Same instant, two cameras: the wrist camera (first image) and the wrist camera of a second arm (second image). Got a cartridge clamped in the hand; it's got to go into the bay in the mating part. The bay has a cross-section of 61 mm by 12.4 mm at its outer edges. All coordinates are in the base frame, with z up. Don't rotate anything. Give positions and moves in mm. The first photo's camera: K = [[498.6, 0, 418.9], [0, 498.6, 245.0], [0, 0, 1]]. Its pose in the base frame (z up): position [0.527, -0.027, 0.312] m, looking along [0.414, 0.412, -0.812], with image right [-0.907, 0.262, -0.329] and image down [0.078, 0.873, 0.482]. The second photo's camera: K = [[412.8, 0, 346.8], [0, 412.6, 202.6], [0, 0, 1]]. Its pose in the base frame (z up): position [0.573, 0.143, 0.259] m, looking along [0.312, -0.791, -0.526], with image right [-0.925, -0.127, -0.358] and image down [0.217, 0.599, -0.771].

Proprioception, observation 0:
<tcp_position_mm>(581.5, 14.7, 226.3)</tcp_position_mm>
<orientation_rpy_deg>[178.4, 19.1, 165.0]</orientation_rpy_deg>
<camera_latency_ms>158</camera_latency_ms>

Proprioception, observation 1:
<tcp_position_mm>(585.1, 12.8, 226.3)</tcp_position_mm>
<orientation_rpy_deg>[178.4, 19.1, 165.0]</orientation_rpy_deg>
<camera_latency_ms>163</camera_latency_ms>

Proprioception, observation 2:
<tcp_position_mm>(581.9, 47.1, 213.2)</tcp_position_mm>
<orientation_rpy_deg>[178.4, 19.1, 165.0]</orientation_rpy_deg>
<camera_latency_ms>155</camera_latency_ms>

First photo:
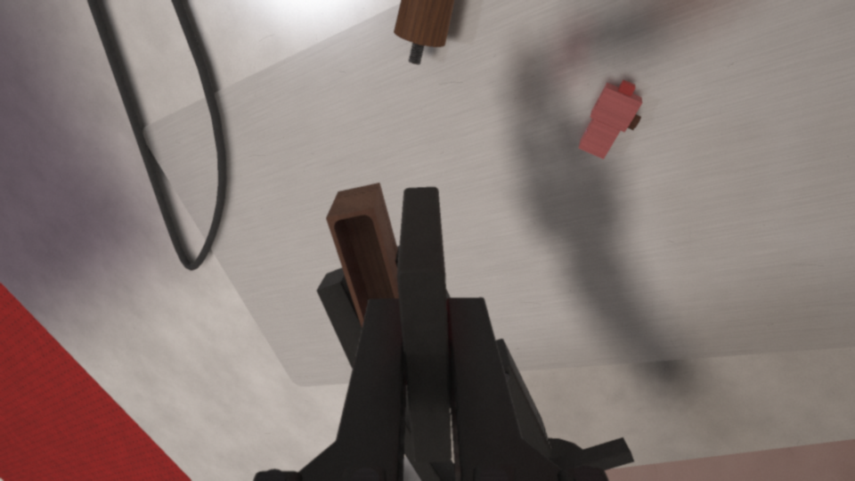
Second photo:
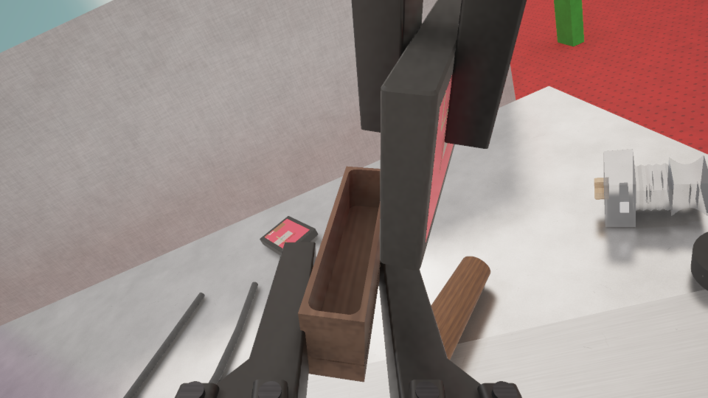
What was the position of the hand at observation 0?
(581.5, 14.7, 226.3)
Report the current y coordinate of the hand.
47.1
